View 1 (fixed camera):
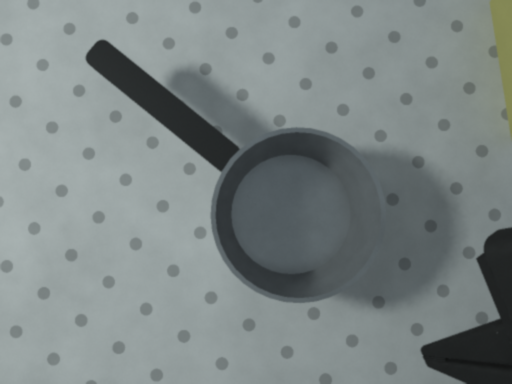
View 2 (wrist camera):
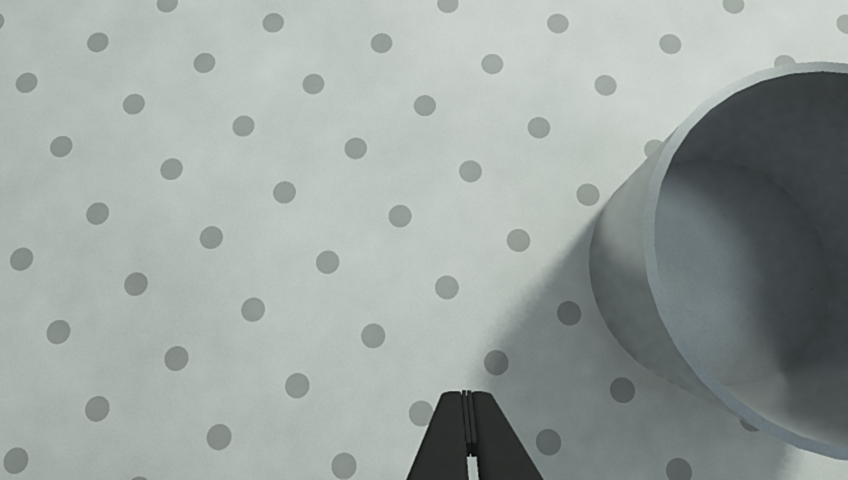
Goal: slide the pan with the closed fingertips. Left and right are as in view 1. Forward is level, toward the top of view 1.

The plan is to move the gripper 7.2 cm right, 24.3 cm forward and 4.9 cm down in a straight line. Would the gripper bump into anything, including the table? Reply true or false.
false
